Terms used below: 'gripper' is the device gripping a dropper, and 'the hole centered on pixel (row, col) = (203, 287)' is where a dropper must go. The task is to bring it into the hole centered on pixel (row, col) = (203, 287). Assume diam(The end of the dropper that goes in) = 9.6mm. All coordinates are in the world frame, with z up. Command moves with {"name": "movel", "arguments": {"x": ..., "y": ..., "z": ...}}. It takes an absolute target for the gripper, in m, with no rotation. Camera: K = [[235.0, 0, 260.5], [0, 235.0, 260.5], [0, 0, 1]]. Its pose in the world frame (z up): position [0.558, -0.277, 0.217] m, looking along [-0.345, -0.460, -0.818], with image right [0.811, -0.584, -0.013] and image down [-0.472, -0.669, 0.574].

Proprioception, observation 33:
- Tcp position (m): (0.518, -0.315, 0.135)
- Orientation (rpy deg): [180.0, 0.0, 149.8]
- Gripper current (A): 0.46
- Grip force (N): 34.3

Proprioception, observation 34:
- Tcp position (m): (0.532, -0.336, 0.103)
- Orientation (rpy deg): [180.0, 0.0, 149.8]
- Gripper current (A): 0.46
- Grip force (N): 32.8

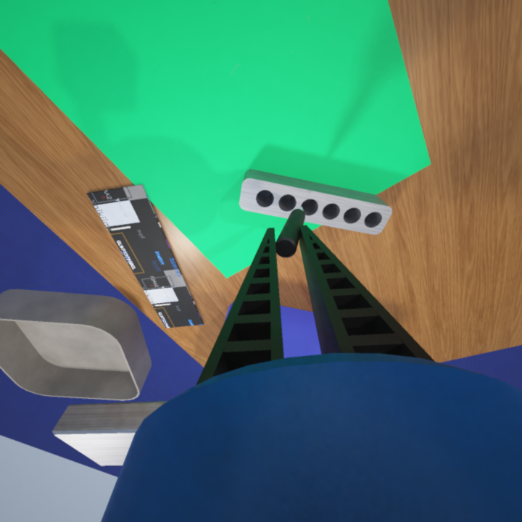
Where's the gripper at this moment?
(0.532, -0.336, 0.103)

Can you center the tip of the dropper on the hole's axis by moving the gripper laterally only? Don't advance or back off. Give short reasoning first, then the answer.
Now at (0.532, -0.336, 0.103)
Move by (-0.008, 0.005, 0.000)
x: 0.532 - 0.008 = 0.524
y: -0.336 + 0.005 = -0.331
z: 0.103 + 0.000 = 0.103
Answer: {"name": "movel", "arguments": {"x": 0.524, "y": -0.331, "z": 0.103}}

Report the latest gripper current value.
0.46 A
